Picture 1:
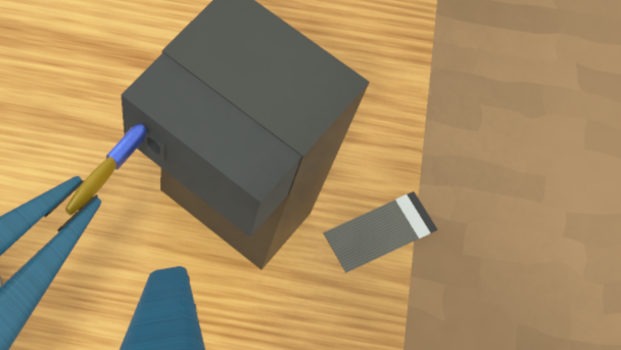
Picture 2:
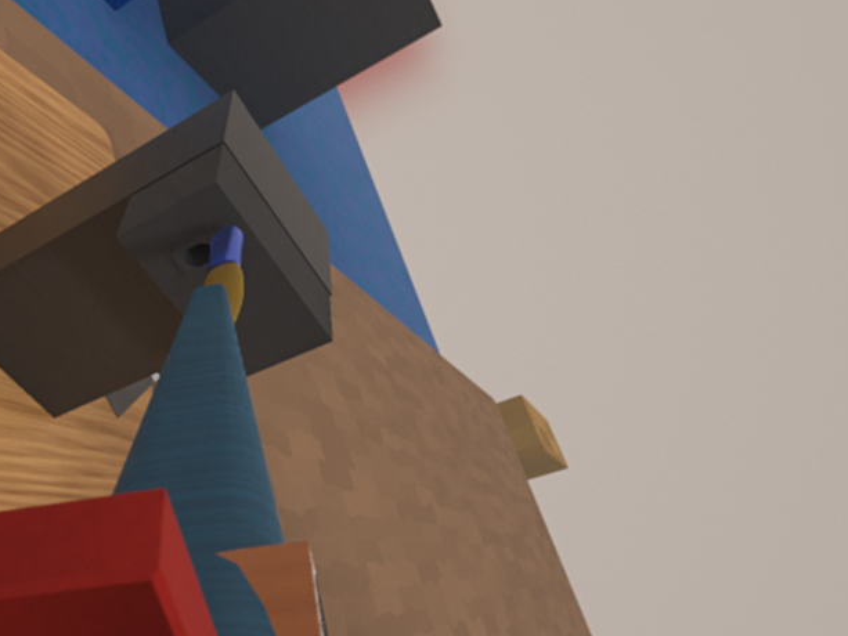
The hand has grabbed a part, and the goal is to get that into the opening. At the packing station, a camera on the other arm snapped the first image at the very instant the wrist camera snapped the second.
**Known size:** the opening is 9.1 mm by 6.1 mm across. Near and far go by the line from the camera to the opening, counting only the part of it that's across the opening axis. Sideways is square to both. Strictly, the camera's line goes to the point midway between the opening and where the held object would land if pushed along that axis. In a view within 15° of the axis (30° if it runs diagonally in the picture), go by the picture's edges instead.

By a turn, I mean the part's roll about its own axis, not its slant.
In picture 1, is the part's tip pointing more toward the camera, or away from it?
Away

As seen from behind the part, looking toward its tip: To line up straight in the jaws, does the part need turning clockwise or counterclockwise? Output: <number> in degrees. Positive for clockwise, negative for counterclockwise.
+19
